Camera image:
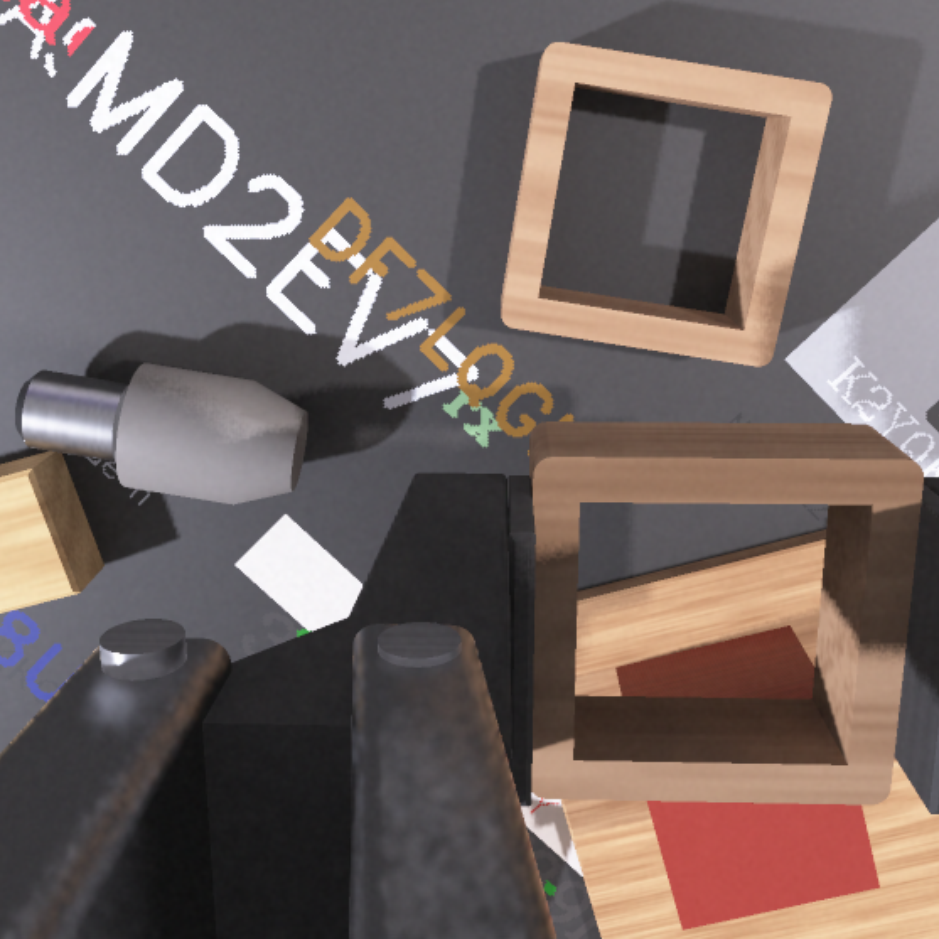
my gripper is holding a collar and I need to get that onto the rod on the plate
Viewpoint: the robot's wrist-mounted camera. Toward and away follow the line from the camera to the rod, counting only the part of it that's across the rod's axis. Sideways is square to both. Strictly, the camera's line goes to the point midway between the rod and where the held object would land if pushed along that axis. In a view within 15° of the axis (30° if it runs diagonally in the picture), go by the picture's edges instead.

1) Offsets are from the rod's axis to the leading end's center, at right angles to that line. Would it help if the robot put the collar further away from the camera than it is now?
Yes
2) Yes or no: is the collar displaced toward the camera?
Yes
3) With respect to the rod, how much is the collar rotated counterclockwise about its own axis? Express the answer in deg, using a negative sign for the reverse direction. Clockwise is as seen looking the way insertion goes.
-15.8
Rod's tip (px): [759, 824]
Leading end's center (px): [694, 583]
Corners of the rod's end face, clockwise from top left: [635, 759], [840, 711], [880, 887], [682, 930]
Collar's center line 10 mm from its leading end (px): [713, 627]
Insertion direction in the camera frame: [0.04, -0.26, 0.97]
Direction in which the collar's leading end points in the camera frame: [0.04, -0.26, 0.97]
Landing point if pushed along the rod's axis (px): [673, 533]
